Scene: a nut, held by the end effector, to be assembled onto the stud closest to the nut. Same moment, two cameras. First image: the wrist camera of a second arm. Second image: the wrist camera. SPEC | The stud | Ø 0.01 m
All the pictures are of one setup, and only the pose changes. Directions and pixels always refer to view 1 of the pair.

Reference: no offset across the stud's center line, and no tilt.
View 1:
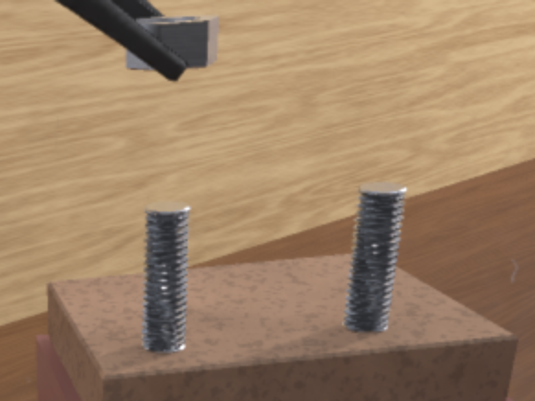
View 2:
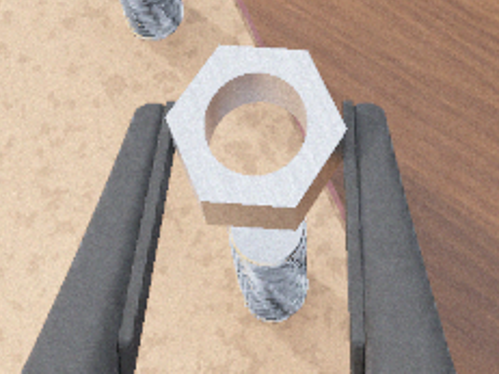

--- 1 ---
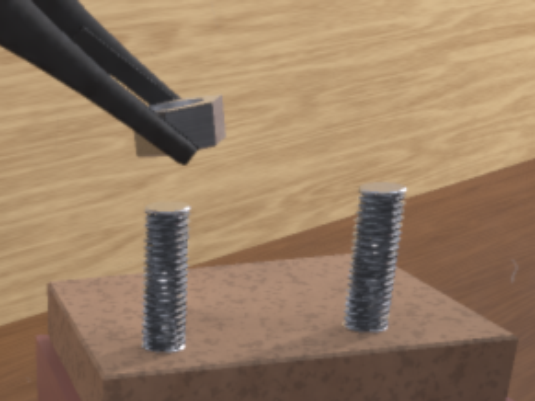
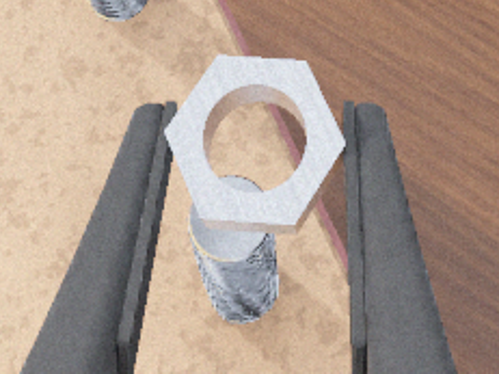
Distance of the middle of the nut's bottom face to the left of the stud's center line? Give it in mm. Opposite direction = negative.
-2
